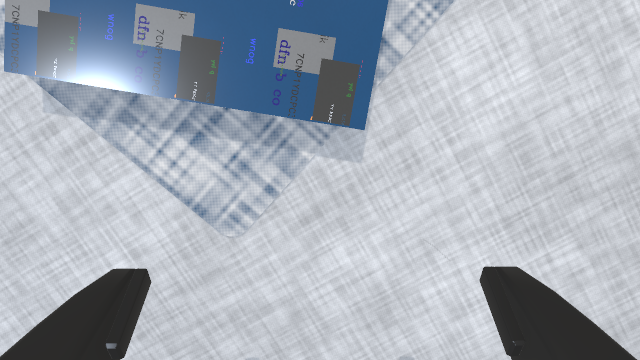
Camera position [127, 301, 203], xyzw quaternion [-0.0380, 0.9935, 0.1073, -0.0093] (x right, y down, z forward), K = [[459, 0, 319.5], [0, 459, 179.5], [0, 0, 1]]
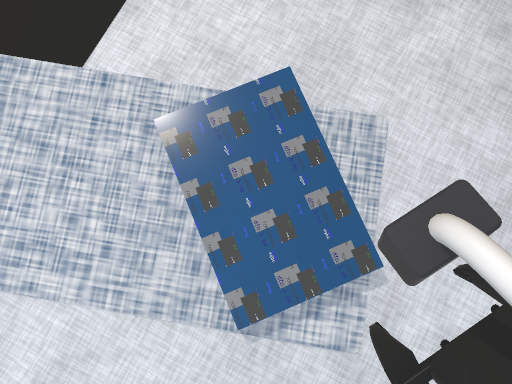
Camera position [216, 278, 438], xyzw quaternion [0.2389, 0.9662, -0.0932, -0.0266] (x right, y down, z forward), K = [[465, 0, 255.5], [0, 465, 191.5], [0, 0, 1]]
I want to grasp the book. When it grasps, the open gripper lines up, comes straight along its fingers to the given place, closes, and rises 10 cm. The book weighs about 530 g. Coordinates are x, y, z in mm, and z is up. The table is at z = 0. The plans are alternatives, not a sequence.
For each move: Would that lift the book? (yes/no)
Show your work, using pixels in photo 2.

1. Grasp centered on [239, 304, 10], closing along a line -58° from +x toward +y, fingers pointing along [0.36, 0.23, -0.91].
Open fingertips: [213, 303] and [273, 339]
Their height above the table: 10 mm
Way in: clear.
The fingers overlap it by 15 mm from their tips.
They meet a corner or a slope.
That's too steep for friction to hold.
Answer: no

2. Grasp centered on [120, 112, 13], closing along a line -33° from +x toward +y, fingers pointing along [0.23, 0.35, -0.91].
Open fingertips: [228, 81] and [292, 86]
Their height above the table: 13 mm
Way in: a finger hits the book at [294, 77].
Answer: no
